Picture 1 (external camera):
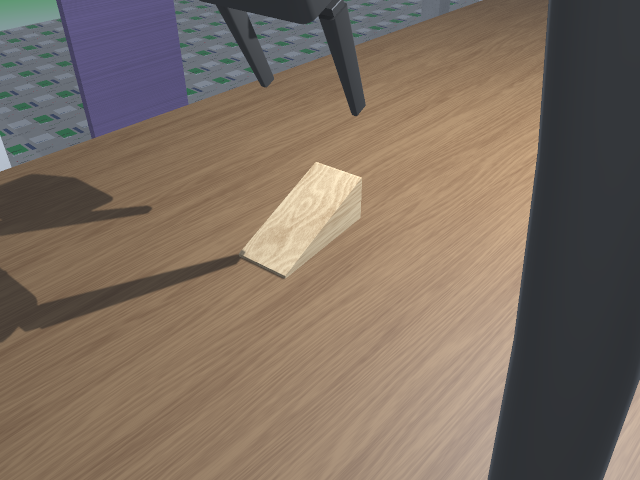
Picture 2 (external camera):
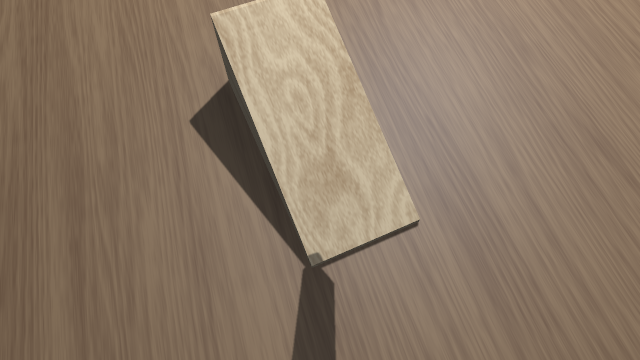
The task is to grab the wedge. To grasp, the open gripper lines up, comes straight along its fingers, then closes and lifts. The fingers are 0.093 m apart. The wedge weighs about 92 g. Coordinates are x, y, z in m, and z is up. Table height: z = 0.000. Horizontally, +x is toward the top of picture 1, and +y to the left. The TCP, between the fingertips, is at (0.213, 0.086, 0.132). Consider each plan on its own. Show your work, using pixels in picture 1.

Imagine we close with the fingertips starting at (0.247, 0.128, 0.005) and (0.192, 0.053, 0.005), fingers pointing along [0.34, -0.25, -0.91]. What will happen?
Open fingertips: (272, 203) and (349, 234)
Their height above the table: 0.005 m
Way in: clear.
The fingers overlap it by 0.026 m from their tips.
Width at the pads: 0.053 m
Once gripped, the pads press on it head-on.
Weight: about 92 g
Center of mass: (313, 214)
The pads can hold that.
Answer: It's held firmly, and lifts cleanly.

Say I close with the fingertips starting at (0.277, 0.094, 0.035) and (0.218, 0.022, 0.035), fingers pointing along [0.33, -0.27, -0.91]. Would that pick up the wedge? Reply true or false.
Open fingertips: (306, 162) and (381, 192)
Their height above the table: 0.035 m
Way in: clear.
The fingers overlap it by 0.012 m from their tips.
Width at the pads: 0.053 m
Once gripped, the pads press on it head-on.
Weight: about 92 g
Center of mass: (313, 214)
The pads can hold that.
Answer: true

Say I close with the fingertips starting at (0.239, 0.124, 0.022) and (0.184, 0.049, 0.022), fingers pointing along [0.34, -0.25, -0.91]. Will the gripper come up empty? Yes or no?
Open fingertips: (274, 193) and (354, 225)
Their height above the table: 0.022 m
Way in: clear.
The fingers overlap it by 0.009 m from their tips.
Width at the pads: 0.053 m
Once gripped, the pads press on it head-on.
Weight: about 92 g
Center of mass: (313, 214)
The pads can hold that.
Answer: No

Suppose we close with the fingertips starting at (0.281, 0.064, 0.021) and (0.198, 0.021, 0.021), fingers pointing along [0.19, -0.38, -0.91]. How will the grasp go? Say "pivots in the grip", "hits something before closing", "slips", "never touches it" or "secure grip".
Open fingertips: (335, 173) and (383, 216)
Their height above the table: 0.021 m
Way in: clear.
The fingers overlap it by 0.029 m from their tips.
They meet a corner or a slope.
That's too steep for friction to hold.
Answer: slips

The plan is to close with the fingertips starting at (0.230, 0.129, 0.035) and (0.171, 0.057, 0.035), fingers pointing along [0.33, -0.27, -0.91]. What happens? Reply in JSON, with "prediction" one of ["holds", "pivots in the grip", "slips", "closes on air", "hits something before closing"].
Open fingertips: (268, 186) and (346, 220)
Their height above the table: 0.035 m
Way in: clear.
Between the pads: nothing. They close 0.007 m short of it.
Answer: {"prediction": "closes on air"}

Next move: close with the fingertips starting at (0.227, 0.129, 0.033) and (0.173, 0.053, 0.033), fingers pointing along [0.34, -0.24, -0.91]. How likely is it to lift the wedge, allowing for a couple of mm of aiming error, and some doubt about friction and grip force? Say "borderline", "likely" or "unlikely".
Open fingertips: (268, 189) and (350, 220)
Their height above the table: 0.033 m
Way in: clear.
Between the pads: nothing. They close 0.006 m short of it.
Answer: unlikely
